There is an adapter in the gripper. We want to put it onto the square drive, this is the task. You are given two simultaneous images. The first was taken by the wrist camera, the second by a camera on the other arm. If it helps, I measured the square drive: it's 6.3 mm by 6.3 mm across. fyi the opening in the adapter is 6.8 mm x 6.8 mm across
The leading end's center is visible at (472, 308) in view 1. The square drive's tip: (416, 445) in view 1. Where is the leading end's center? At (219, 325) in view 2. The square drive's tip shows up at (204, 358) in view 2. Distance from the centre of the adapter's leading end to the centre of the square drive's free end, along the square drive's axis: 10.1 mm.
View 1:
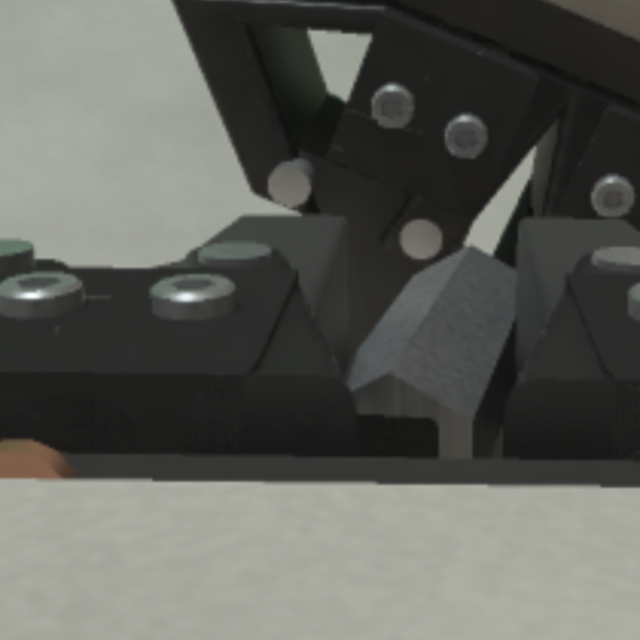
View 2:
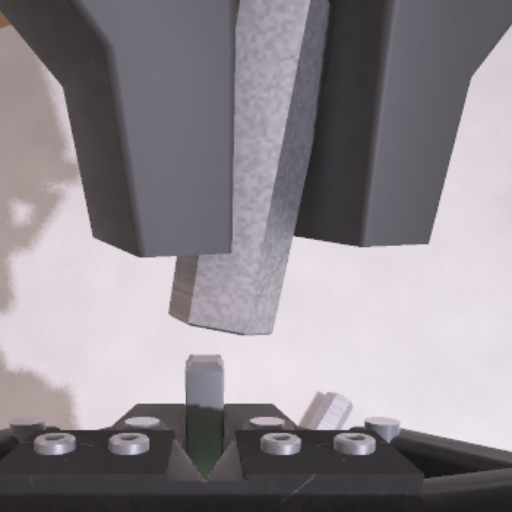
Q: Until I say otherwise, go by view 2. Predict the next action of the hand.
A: Tilt the adapter's tail end 9.8 degrees left and 6.3 degrees toward the camera, pivoting on its leading end. Roll it 23.6 degrees clockwise, as seen from its tail end. Move the adapter 2 mm left and 20 mm away from the camera. Then push it straight on.
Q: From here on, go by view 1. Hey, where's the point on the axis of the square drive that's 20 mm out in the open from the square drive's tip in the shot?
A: (413, 531)
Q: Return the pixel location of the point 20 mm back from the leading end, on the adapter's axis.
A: (431, 386)
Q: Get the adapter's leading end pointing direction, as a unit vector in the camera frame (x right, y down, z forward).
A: [0.21, -0.31, 0.93]
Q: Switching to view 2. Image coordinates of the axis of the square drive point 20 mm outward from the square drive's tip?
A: (204, 228)
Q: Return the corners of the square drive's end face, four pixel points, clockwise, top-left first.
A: (189, 353), (220, 353), (221, 363), (188, 363)
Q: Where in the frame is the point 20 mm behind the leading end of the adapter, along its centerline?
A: (251, 147)
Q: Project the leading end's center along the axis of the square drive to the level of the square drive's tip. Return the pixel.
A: (218, 401)
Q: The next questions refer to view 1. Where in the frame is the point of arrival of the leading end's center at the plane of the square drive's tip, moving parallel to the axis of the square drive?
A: (469, 281)
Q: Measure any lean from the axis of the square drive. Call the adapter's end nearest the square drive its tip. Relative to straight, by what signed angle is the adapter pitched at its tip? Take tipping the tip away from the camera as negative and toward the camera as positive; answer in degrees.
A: +1.8°
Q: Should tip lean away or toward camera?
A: away
